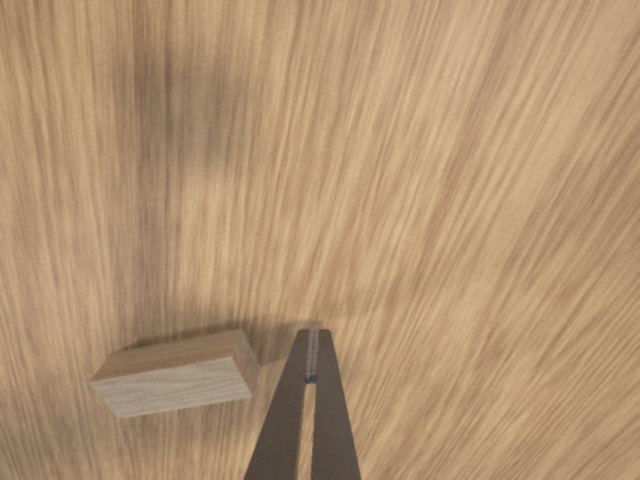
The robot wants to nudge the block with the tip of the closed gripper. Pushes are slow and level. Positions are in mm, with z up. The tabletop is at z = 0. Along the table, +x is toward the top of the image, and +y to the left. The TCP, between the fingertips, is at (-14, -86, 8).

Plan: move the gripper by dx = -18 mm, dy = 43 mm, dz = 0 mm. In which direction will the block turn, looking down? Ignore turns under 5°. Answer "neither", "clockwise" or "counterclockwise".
neither
